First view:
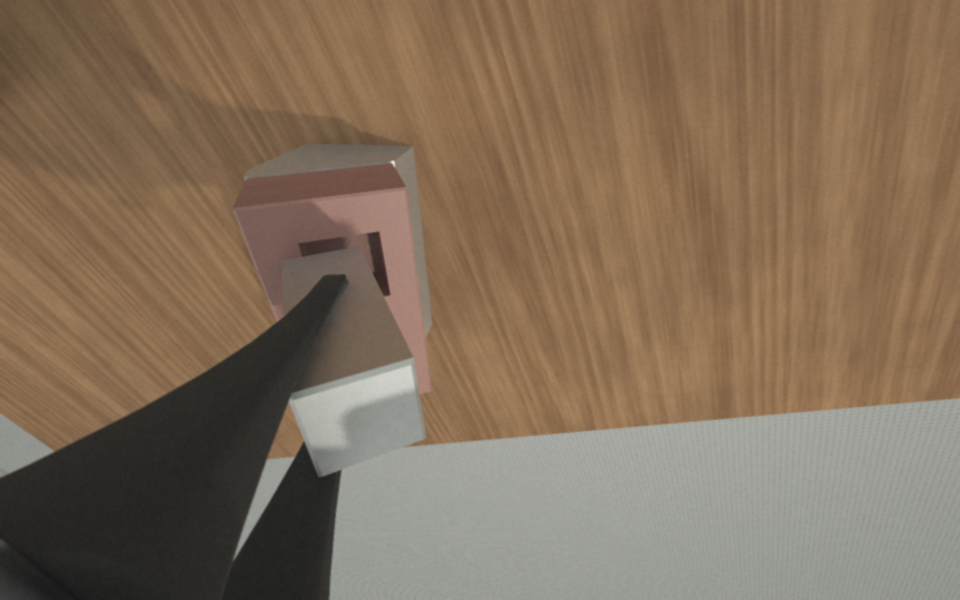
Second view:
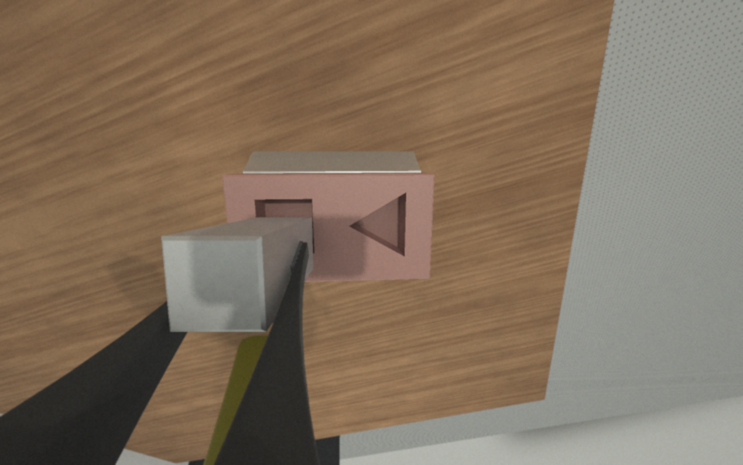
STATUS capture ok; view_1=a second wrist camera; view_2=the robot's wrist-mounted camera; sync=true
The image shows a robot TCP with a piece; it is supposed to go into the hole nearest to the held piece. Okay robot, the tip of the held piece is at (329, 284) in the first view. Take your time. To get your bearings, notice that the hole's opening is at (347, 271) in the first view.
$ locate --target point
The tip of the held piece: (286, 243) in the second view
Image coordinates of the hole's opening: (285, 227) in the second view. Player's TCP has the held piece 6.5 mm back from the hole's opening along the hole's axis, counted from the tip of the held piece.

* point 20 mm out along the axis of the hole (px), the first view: (350, 294)
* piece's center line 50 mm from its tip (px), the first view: (346, 348)
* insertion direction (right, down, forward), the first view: [-0.31, -0.54, 0.78]
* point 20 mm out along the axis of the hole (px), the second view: (277, 234)
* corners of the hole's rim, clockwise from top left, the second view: (254, 199), (312, 198), (314, 253), (259, 254)
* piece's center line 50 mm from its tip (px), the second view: (255, 261)
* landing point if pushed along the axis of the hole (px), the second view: (288, 240)
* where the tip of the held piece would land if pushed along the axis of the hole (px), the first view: (329, 277)
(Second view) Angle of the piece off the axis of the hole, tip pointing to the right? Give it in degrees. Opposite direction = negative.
+4
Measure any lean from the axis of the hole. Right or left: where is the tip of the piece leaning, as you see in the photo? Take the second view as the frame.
right
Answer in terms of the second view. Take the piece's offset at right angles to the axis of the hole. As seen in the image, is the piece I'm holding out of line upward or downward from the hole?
downward
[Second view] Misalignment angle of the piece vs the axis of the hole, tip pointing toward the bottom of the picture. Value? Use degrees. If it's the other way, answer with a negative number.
+6
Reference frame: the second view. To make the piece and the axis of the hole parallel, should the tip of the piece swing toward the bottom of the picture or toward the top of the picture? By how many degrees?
up, 6 degrees
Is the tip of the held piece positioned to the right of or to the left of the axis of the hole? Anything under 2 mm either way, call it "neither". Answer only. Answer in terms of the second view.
neither
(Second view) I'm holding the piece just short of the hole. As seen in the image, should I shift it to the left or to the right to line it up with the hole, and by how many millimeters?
To the left, 1.5 mm
